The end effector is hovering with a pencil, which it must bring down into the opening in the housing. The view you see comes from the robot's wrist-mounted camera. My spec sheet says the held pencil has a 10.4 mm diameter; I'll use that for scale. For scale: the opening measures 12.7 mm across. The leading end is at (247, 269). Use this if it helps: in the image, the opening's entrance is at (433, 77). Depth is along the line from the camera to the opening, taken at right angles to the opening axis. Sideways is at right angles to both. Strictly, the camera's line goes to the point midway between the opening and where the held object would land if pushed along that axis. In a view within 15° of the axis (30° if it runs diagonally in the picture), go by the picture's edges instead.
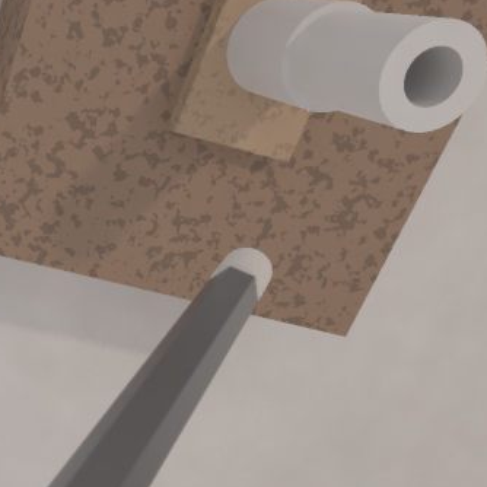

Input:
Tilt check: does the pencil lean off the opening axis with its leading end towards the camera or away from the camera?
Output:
away
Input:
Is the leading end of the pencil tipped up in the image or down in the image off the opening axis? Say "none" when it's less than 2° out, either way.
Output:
up
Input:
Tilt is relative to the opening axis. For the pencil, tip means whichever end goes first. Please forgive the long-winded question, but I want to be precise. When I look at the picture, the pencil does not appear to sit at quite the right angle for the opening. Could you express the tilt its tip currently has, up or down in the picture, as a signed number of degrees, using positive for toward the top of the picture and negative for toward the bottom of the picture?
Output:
+12°
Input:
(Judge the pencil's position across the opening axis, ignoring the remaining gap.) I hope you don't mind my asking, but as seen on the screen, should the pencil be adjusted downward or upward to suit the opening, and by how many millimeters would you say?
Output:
Upward, 50.1 mm
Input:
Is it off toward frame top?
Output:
No
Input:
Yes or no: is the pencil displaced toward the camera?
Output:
Yes
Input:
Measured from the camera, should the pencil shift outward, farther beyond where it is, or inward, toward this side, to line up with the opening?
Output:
Outward
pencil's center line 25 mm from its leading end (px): (221, 307)
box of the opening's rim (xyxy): [403, 45, 462, 107]
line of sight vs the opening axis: 36°
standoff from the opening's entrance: 11.2 mm
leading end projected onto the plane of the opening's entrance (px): (226, 252)
